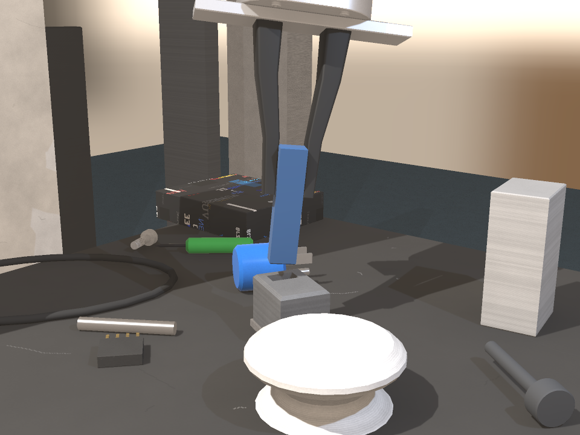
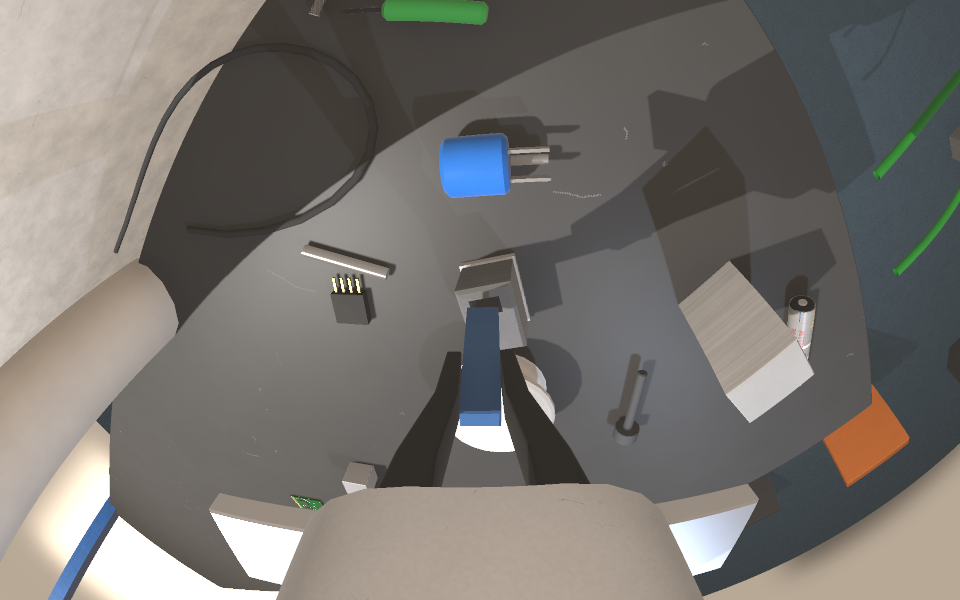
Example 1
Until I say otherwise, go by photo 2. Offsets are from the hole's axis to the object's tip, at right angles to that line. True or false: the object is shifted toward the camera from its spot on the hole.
True

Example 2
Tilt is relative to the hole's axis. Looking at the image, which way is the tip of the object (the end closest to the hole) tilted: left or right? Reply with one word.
left

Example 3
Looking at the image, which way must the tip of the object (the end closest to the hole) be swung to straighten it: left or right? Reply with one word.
right

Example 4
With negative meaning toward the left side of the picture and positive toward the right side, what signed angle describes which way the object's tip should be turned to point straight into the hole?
+5°

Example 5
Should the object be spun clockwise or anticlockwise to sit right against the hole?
anticlockwise
